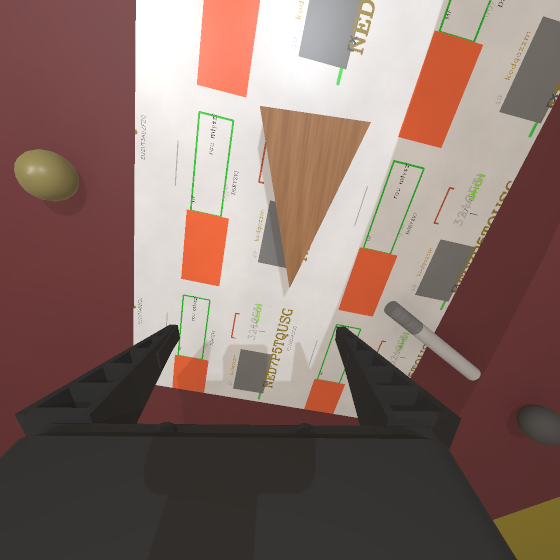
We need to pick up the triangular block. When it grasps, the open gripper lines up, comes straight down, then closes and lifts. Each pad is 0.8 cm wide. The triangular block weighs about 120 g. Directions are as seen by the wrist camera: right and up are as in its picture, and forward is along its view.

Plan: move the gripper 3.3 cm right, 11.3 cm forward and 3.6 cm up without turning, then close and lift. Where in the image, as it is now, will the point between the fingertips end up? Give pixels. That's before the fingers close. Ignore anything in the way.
(303, 269)

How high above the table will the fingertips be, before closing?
1.6 cm

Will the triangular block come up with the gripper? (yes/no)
yes

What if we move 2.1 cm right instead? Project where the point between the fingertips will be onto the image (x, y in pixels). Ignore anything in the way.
(299, 332)

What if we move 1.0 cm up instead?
(257, 311)

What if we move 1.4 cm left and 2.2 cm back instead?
(219, 343)

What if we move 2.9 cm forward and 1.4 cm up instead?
(261, 299)

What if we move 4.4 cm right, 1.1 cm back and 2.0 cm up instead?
(351, 292)

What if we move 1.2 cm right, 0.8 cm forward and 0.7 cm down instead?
(281, 342)

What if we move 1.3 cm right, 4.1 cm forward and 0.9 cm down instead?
(282, 333)

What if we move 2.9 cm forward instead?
(261, 322)
